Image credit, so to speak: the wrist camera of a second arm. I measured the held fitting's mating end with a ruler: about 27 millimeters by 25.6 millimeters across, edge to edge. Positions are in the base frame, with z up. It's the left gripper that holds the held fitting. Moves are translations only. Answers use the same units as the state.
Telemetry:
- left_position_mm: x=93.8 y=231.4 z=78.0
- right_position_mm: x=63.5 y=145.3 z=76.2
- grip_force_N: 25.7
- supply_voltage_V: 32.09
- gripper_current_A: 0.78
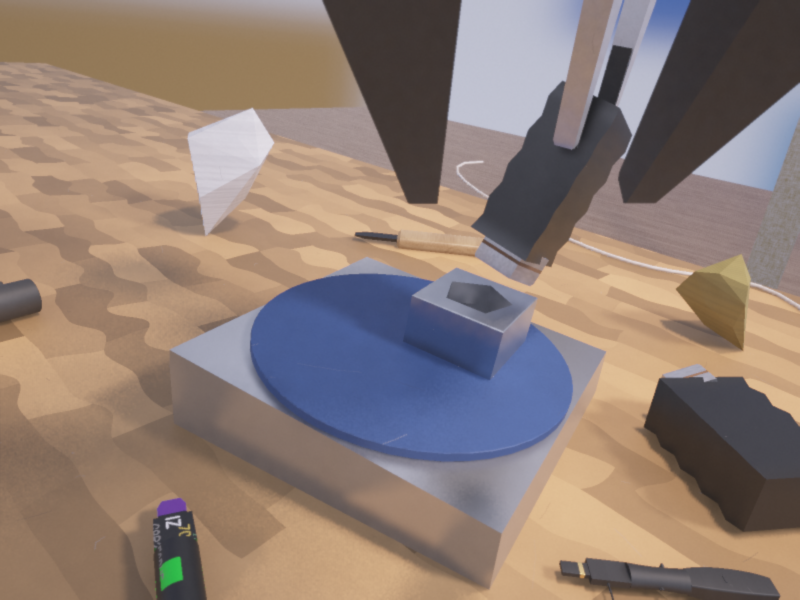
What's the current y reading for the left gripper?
231.4 mm
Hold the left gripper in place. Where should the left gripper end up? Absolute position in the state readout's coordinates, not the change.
x=93.8 y=231.4 z=78.0
